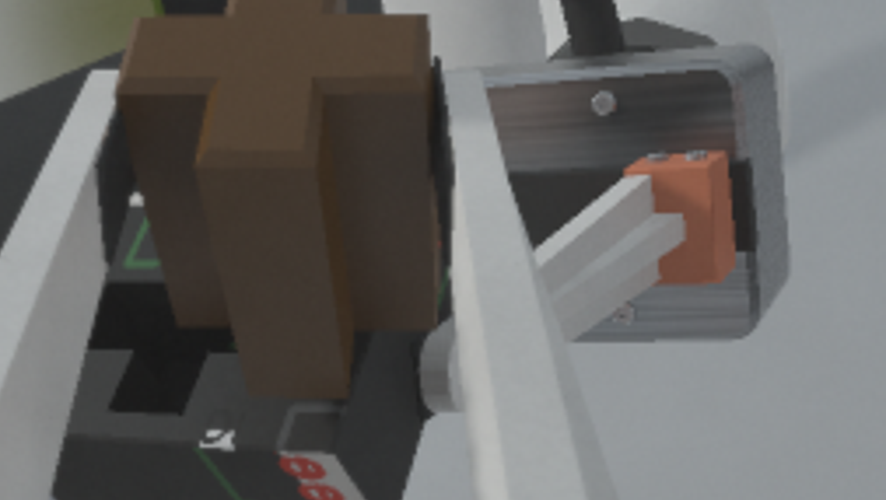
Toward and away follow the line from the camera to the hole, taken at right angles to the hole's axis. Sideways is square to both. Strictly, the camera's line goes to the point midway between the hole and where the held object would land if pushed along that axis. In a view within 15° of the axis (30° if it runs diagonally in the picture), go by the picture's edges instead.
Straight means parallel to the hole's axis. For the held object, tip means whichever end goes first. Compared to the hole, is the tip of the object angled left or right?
Left.
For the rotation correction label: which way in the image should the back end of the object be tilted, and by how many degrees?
Left, 13°
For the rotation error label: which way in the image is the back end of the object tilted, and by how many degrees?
Right, 13°
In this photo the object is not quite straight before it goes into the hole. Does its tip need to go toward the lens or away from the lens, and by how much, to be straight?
Toward the lens, 12°
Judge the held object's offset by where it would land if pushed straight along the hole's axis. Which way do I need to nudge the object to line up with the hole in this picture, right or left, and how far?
Left, 14.5 mm
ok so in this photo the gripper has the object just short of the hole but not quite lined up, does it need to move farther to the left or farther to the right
farther to the left
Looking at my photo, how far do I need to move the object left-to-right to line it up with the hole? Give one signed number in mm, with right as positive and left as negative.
-14.5 mm
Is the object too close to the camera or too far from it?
Too close
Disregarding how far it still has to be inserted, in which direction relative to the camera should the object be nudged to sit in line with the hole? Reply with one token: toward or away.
away
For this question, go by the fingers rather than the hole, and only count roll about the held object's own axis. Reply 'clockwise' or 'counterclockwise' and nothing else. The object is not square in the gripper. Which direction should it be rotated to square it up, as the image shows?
counterclockwise
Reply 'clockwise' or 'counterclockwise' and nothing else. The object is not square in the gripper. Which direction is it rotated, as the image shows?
clockwise
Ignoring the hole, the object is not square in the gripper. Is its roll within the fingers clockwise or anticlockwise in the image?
Clockwise
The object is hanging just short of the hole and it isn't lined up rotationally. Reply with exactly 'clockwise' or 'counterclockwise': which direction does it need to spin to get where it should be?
clockwise
